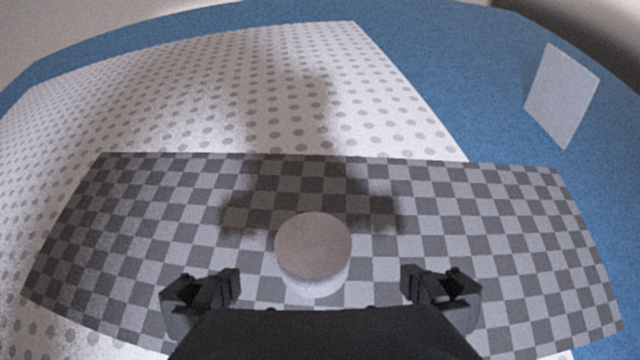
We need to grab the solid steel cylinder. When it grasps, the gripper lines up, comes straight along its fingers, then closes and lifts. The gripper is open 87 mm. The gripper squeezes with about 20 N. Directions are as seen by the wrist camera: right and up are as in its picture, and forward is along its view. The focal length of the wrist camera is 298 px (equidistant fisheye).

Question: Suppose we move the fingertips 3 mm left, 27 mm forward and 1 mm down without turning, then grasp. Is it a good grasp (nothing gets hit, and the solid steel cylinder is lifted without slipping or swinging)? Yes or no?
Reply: No

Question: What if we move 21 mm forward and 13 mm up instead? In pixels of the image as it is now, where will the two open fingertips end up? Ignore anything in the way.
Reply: (248, 249) and (391, 246)

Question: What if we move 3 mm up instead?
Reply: (240, 276) and (399, 272)

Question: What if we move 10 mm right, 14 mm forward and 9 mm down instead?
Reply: (263, 287) and (408, 282)

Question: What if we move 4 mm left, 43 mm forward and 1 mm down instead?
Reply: (250, 261) and (377, 259)
